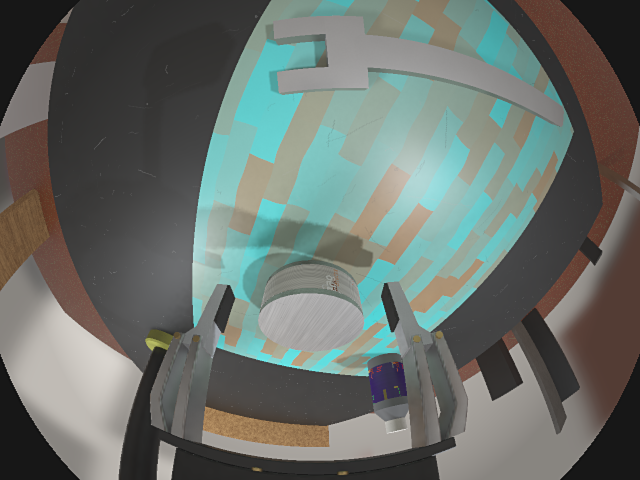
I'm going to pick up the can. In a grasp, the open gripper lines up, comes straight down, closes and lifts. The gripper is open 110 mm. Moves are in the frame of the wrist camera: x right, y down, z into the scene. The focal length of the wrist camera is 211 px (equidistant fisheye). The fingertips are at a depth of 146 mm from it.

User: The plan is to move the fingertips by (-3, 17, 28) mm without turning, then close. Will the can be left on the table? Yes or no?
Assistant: No
